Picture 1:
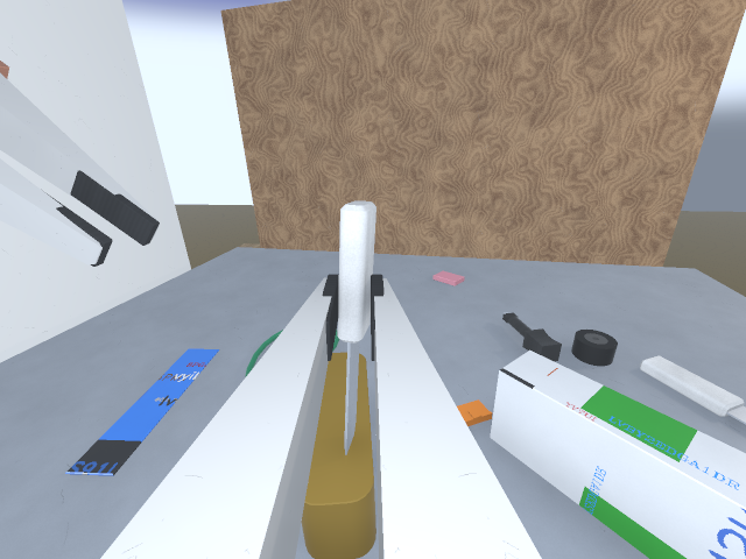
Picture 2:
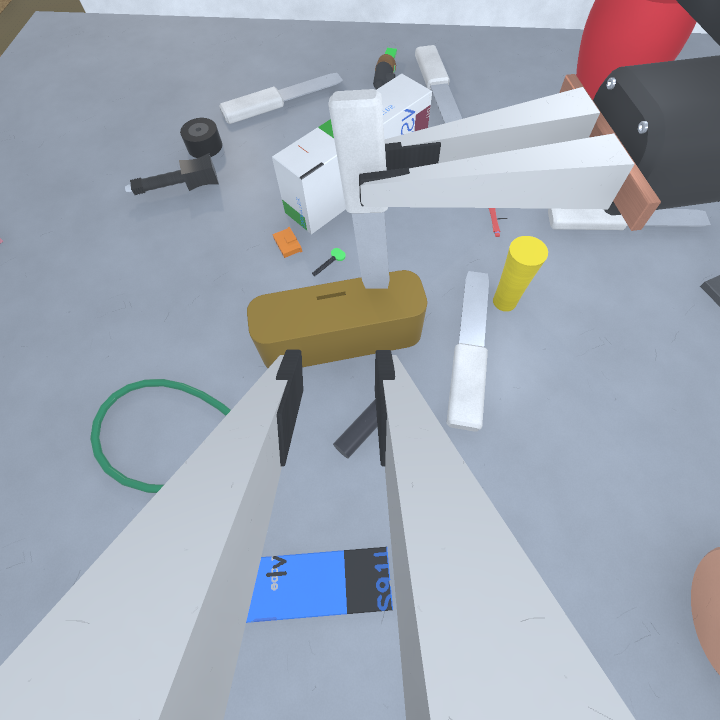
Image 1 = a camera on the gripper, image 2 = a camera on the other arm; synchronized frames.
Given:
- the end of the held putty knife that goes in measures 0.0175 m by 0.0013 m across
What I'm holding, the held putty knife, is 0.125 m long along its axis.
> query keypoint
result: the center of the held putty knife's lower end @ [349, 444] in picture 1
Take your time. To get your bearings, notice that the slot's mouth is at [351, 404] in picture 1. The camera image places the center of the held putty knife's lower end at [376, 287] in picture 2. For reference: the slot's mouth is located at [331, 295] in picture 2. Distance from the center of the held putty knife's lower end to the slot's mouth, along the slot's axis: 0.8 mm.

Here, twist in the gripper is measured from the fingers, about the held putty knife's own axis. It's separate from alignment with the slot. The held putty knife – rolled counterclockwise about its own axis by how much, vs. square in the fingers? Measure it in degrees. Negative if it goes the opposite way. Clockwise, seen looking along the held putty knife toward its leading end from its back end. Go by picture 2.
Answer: -13
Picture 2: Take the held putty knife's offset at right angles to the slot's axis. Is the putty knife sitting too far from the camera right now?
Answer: Yes
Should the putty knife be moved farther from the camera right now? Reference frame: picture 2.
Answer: No
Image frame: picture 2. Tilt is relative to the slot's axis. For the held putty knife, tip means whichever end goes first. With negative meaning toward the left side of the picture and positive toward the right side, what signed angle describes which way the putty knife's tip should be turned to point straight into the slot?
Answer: -4°
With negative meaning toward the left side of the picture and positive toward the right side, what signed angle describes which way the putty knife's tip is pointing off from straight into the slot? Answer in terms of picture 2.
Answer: +4°
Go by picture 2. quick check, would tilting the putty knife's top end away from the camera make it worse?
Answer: yes
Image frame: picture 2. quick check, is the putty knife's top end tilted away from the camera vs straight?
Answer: yes
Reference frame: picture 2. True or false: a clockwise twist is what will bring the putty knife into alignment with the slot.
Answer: False
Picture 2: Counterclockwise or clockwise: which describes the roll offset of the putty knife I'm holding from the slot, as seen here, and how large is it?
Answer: Clockwise, 16°.
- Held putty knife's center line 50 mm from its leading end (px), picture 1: [353, 362]
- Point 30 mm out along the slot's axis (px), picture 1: [348, 363]
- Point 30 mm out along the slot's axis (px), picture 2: [327, 266]
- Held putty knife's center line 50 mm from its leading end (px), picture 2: [370, 230]
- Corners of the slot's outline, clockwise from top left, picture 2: [316, 296], [345, 291], [345, 294], [317, 300]
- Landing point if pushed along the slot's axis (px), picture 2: [376, 288]
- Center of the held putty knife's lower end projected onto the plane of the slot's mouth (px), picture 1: [350, 445]
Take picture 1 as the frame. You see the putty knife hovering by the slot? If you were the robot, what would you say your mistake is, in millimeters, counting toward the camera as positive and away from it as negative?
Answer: +30.0 mm
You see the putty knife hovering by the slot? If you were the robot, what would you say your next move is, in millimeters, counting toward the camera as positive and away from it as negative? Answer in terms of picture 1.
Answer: -30.0 mm
